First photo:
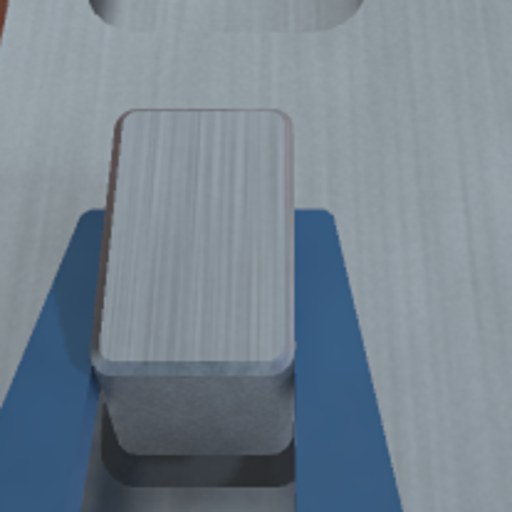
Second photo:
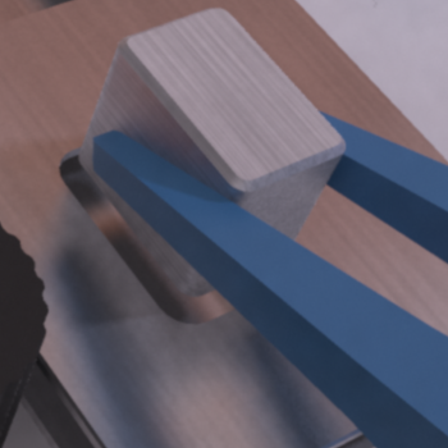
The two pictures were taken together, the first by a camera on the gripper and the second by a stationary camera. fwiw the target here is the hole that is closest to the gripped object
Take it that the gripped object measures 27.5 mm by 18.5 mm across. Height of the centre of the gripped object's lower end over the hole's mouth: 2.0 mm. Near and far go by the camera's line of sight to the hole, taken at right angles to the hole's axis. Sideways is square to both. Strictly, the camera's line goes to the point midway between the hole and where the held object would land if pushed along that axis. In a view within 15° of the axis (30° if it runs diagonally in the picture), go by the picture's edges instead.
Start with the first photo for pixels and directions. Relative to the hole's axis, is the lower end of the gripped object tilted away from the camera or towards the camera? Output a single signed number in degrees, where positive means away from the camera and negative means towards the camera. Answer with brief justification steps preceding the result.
If it were straight, the gripped object would be seen about 22° from end-on
It's seen about 22° from end-on
Its back end leans 22 - 22 = 0°
=> 0
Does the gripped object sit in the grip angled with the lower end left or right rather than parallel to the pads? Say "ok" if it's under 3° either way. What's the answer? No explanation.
ok
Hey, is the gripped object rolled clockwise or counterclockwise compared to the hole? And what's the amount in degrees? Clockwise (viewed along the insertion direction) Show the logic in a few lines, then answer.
Across its lower end, its midline runs from [135, 326] to [284, 326]
Matched to the hole, that would run from [135, 326] to [284, 326]
So it's rolled about 0°
=> 0°
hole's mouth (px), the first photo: [212, 334]
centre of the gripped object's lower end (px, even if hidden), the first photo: [210, 326]
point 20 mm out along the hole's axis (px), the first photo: [202, 256]
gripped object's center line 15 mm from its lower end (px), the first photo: [203, 268]
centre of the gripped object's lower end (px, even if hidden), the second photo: [179, 207]
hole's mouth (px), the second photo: [176, 216]
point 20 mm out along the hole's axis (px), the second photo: [219, 122]
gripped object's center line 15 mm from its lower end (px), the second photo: [211, 137]
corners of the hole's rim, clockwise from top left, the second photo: [46, 159], [174, 111], [311, 274], [179, 334]
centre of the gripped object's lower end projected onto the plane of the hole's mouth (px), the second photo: [175, 216]
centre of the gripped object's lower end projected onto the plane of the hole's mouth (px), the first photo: [210, 333]
